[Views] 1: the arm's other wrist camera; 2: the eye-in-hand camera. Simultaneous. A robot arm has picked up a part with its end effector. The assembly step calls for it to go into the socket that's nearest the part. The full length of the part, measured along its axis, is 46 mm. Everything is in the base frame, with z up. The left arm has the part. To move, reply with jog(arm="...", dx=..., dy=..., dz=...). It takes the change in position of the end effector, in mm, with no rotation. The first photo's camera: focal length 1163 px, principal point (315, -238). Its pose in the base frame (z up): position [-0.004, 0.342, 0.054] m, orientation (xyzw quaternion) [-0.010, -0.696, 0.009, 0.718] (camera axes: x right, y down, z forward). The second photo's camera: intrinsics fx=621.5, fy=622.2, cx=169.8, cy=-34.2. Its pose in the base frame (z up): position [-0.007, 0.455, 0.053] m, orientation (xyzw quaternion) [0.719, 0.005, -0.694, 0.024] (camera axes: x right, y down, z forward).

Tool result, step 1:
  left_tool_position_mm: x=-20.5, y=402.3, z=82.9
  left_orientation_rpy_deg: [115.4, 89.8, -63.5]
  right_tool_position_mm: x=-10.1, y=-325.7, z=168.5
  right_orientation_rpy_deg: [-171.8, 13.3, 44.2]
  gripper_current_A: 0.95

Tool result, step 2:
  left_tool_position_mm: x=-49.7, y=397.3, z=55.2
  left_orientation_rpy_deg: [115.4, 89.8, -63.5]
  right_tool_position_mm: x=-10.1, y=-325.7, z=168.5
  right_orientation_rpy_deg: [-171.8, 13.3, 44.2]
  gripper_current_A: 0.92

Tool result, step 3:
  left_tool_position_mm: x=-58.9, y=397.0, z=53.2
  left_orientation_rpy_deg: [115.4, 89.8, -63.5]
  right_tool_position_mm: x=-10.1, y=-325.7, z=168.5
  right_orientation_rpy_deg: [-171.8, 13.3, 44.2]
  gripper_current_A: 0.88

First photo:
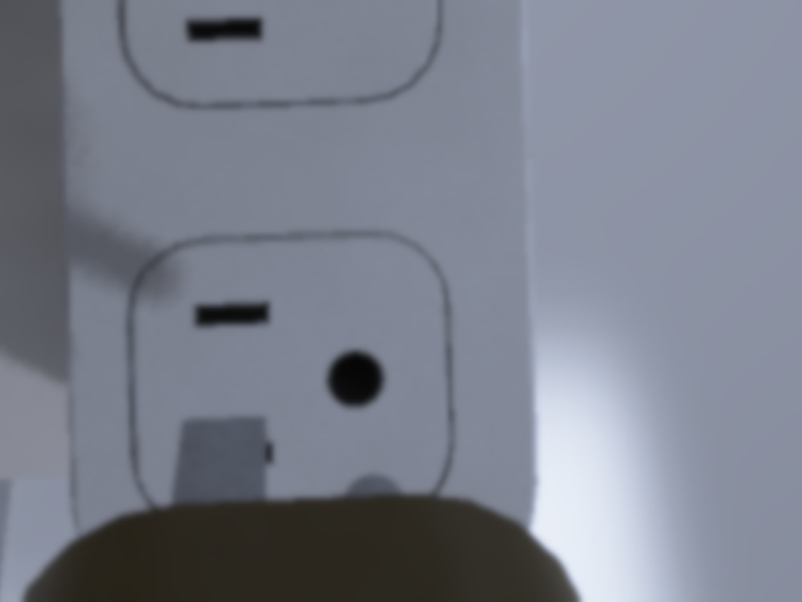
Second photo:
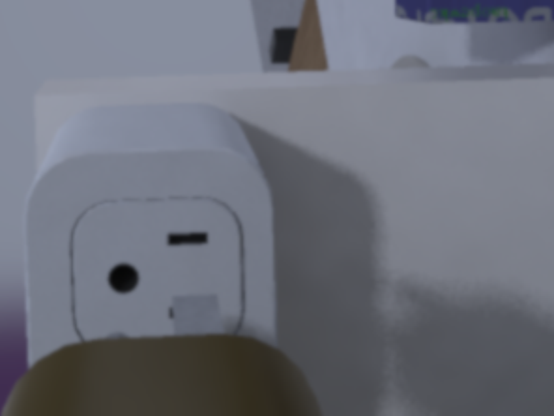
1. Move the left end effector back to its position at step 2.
jog(arm="left", dx=9.2, dy=0.3, dz=2.0)
